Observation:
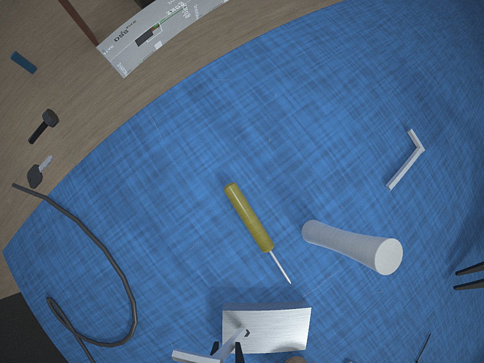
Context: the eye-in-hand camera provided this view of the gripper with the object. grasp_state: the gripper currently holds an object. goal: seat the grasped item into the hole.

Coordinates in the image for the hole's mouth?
(244, 333)
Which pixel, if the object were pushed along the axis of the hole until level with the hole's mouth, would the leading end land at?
(242, 329)
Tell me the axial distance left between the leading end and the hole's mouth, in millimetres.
3.2
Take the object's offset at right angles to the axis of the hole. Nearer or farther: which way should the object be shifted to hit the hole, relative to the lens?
Farther
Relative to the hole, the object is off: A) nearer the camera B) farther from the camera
A
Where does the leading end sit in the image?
(242, 331)
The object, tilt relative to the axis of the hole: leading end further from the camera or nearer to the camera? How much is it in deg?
16 deg further
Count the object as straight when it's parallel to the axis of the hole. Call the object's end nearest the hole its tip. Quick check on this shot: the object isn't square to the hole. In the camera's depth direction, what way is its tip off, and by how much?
Away from the camera, 16°
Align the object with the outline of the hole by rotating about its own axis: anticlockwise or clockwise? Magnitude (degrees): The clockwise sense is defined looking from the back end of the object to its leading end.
Hard to tell from this view: somewhere between 4 deg clockwise and 27 deg anticlockwise. I'd look again from closer, or from another side.
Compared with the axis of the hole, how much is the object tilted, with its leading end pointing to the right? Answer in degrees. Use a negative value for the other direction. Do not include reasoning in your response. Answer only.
14
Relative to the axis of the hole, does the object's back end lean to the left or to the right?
Left
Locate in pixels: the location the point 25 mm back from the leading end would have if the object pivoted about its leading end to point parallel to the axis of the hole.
(243, 350)
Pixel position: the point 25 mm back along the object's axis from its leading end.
(233, 341)
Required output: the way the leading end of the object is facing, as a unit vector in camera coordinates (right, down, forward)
[0.24, 0.35, 0.91]
